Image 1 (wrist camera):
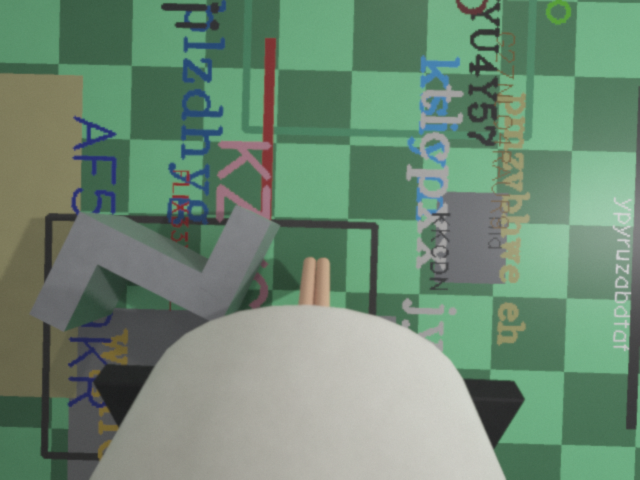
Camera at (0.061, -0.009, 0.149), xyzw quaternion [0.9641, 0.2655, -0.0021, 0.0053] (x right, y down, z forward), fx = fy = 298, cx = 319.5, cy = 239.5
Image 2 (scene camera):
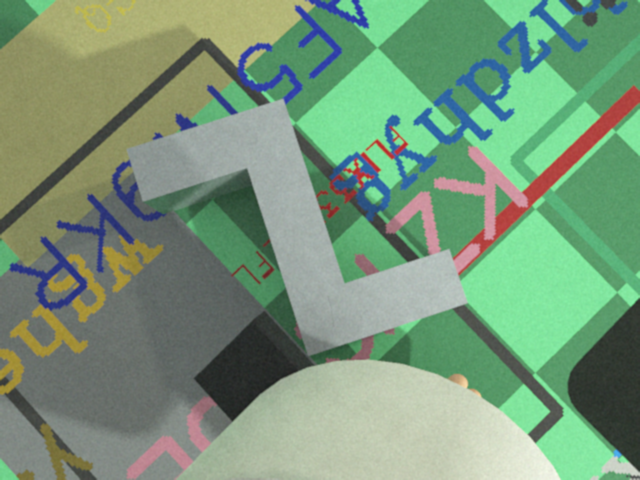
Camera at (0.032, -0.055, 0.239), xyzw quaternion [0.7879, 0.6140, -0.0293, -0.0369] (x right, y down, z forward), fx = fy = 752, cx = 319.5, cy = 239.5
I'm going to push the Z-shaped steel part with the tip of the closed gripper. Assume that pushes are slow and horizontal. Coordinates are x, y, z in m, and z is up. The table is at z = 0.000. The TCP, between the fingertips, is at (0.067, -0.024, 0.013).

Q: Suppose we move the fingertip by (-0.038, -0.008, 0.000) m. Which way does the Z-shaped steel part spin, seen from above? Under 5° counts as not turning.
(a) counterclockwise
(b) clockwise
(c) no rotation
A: a

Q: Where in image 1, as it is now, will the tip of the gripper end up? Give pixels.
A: (235, 245)

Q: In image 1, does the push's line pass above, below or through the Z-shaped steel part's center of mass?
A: Above it

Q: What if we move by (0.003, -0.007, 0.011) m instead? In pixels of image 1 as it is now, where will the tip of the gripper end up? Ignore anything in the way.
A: (313, 295)

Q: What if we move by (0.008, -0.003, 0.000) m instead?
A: (327, 289)
